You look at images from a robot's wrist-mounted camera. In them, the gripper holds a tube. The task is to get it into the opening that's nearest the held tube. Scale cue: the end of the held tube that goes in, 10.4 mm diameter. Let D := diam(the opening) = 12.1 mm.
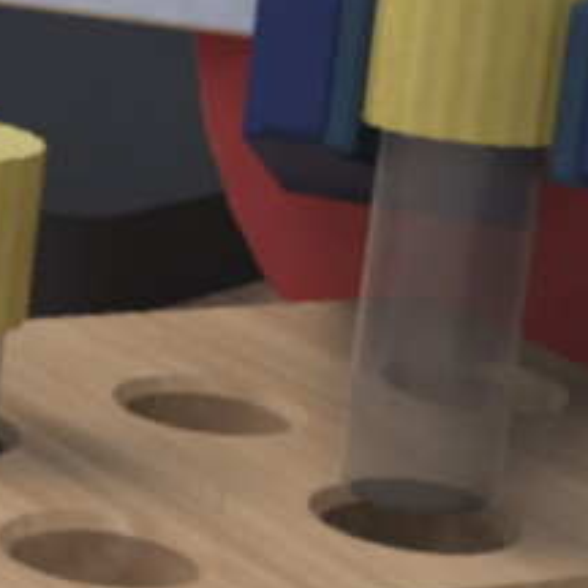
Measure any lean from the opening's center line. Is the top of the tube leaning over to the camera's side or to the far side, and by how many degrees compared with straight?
To the far side, 5 degrees.

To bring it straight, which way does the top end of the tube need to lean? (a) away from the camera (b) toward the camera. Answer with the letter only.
b

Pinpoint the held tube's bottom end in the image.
(416, 495)

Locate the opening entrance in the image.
(414, 517)

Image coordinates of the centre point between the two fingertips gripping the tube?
(458, 80)

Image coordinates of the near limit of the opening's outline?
(410, 546)

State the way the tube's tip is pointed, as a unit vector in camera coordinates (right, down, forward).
[-0.08, 0.97, 0.23]

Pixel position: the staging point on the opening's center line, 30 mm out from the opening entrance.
(483, 72)

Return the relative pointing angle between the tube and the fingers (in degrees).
90

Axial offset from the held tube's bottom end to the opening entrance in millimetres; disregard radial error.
1.5 mm

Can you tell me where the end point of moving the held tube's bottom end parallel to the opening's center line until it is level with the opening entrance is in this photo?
(412, 516)

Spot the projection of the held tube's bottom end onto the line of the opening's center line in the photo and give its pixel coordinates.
(417, 496)
